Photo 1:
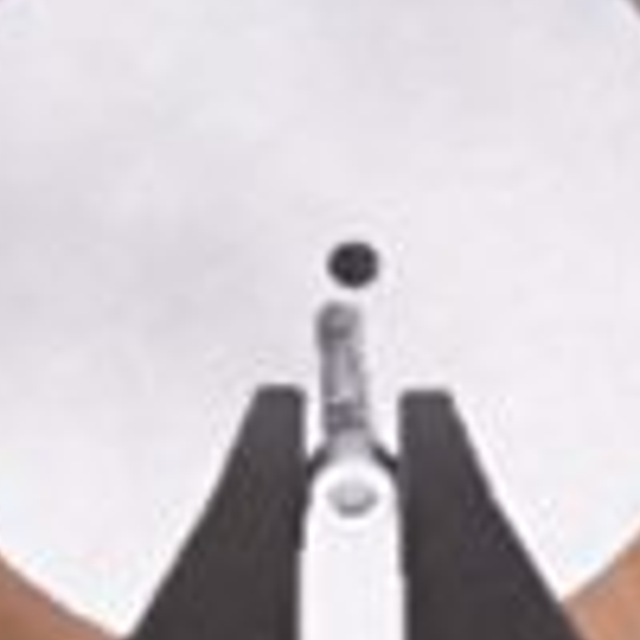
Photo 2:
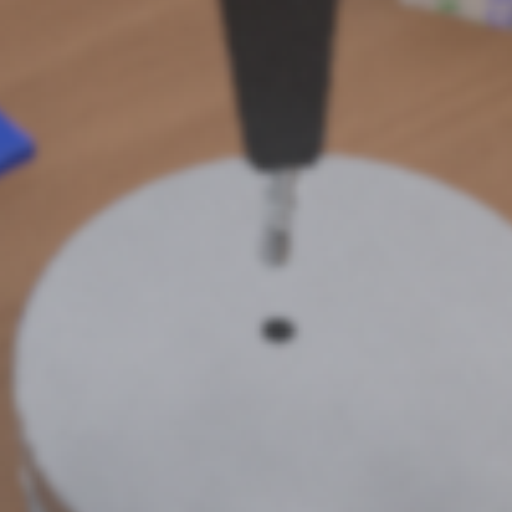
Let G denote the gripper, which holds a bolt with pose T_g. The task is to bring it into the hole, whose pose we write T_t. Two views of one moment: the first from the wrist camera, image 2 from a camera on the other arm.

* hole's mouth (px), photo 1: (353, 264)
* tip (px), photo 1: (338, 322)
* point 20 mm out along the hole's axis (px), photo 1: (362, 403)
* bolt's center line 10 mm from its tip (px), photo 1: (345, 404)
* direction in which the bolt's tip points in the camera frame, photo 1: [-0.06, -0.48, 0.88]
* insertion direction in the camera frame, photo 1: [-0.04, -0.43, 0.90]
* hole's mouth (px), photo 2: (278, 330)
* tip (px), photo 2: (273, 258)
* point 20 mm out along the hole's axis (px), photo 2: (285, 171)
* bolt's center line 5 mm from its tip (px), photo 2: (278, 216)
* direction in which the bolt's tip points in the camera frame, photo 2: [-0.09, 0.74, 0.66]
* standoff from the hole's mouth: 10.8 mm
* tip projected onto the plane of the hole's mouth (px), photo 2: (270, 340)
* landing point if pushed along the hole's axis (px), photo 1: (335, 251)
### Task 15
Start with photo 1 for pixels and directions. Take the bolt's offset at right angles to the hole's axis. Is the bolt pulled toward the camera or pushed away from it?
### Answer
pulled
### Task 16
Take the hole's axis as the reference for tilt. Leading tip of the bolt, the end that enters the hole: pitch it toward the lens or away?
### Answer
Away
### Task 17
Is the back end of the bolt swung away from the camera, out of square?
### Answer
Yes
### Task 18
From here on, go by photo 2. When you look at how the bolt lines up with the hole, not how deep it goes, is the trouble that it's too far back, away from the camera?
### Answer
No
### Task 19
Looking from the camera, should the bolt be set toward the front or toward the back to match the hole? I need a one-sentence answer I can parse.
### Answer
It should be set toward the back.
